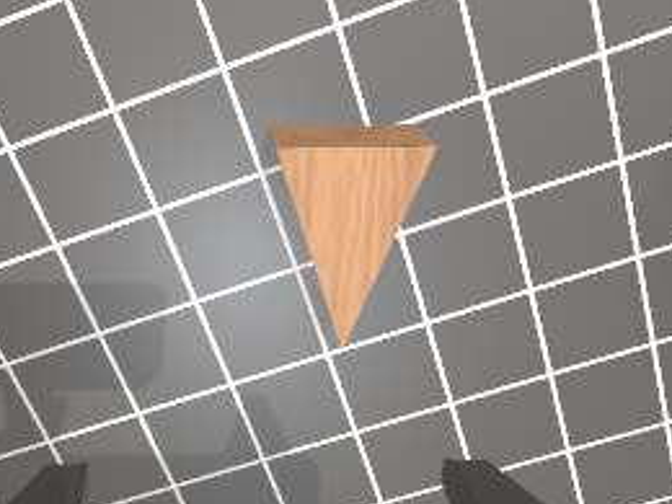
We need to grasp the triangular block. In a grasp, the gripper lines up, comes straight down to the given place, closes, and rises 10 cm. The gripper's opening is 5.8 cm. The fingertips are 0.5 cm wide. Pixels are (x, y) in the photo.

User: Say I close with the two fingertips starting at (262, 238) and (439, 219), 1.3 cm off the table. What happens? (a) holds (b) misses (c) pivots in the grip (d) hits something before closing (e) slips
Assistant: a
